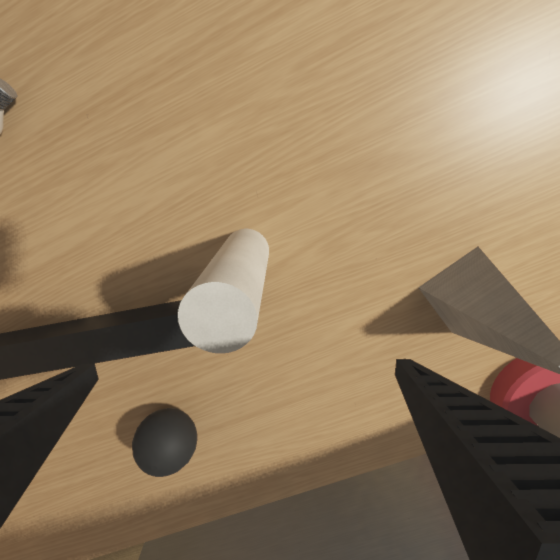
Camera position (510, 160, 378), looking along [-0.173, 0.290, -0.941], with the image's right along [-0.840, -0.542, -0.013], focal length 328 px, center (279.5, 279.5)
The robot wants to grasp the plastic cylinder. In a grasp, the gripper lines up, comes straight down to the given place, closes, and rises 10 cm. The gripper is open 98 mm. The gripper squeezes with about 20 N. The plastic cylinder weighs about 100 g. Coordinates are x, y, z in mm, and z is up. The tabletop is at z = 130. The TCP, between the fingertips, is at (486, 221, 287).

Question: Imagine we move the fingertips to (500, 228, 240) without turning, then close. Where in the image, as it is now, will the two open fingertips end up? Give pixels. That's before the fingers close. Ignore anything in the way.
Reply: (116, 307) and (328, 303)

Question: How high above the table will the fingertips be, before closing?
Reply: 110 mm

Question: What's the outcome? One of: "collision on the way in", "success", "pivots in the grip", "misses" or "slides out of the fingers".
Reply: success
